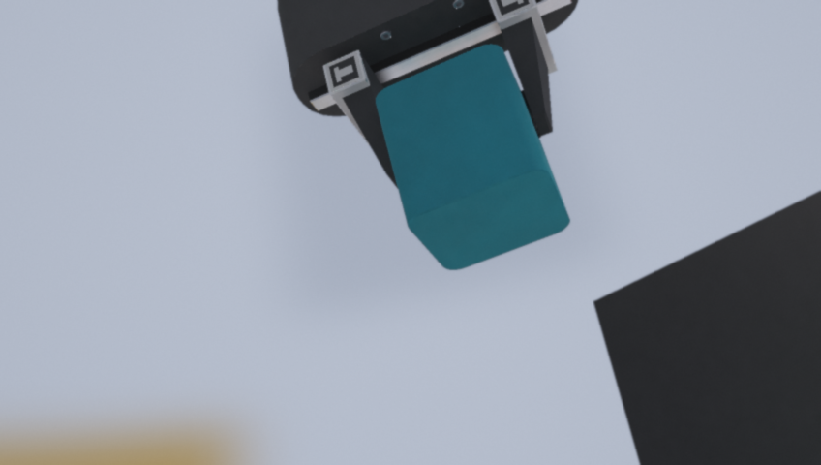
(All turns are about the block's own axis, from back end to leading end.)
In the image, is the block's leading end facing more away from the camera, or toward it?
Toward
